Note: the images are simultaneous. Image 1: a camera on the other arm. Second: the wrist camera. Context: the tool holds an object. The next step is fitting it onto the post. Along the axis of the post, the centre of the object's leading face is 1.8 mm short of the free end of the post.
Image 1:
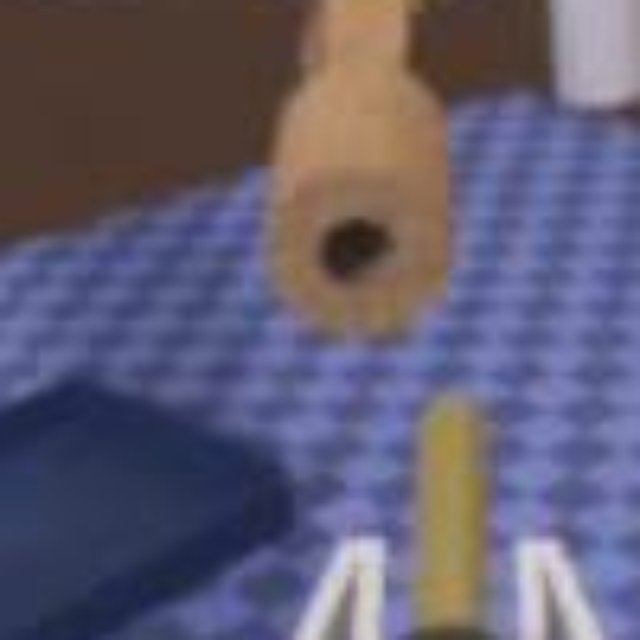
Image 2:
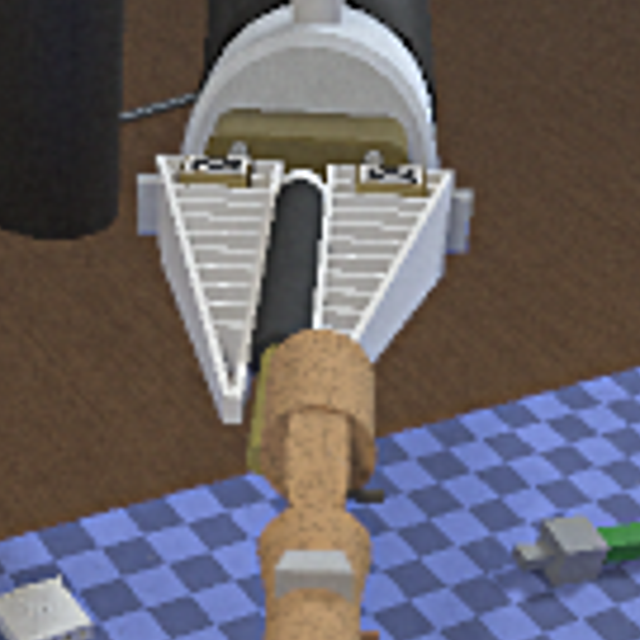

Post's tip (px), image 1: (452, 425)
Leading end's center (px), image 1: (357, 254)
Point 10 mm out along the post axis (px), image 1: (453, 371)
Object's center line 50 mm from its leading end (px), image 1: (369, 50)
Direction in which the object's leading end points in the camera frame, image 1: [0.02, 0.61, -0.79]
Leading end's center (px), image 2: (320, 378)
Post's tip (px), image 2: (265, 460)
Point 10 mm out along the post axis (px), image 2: (260, 492)
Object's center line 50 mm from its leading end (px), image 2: (314, 561)
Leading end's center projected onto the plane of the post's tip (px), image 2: (320, 373)
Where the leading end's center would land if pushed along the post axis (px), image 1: (356, 263)

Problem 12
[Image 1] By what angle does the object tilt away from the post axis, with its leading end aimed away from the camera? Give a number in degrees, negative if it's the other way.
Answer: 0

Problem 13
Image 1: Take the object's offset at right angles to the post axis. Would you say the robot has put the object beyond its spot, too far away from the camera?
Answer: No

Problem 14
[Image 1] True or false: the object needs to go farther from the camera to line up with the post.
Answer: True

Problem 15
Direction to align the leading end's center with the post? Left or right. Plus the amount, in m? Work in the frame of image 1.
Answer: Right, 0.0095 m
